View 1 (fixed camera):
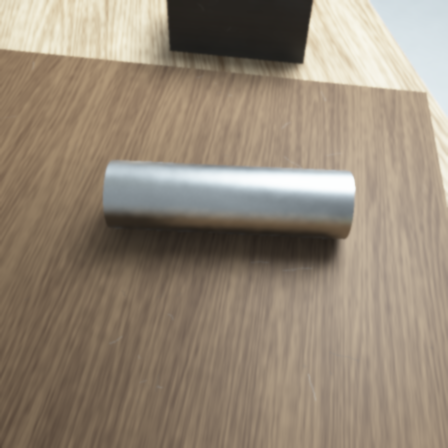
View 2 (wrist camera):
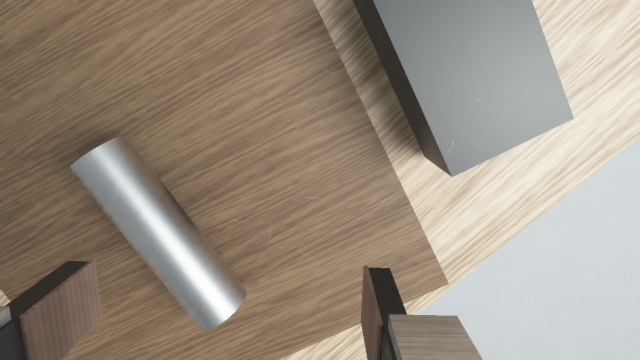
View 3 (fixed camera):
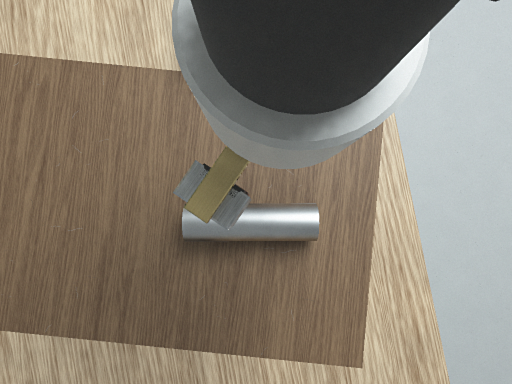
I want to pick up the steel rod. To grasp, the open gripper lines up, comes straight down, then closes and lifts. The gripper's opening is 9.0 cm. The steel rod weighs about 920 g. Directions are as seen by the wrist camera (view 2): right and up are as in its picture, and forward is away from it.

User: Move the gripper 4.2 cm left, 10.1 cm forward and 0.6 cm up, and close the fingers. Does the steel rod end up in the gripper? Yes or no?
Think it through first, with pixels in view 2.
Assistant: Open fingertips: (122, 231) and (273, 234)
Their height above the table: 2.1 cm
Way in: a finger hits the steel rod at (112, 220).
Answer: No

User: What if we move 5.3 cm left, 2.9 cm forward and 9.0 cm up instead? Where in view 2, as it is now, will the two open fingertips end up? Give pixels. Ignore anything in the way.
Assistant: (10, 52) and (226, 57)

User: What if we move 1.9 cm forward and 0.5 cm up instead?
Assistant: (126, 261) and (357, 266)

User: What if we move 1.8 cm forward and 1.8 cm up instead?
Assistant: (124, 228) and (356, 233)

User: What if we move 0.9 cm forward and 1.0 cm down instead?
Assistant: (112, 309) and (359, 314)

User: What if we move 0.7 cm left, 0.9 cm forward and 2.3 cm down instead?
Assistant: (93, 344) and (339, 349)
